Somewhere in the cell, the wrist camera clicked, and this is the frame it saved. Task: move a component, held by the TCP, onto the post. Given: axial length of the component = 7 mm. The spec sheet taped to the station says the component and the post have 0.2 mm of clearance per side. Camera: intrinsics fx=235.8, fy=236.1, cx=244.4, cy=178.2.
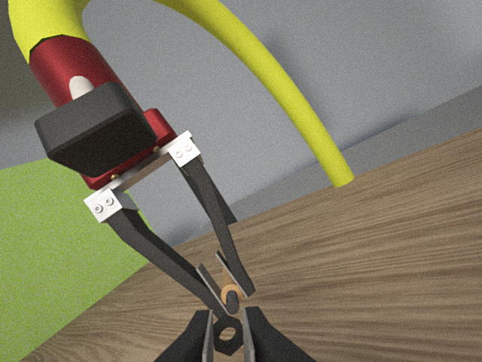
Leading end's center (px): (226, 330)
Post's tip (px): (232, 307)
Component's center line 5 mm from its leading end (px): (228, 335)
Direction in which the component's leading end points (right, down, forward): [-0.23, 0.15, 0.96]
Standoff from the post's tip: 28.1 mm
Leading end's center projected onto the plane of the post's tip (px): (226, 307)
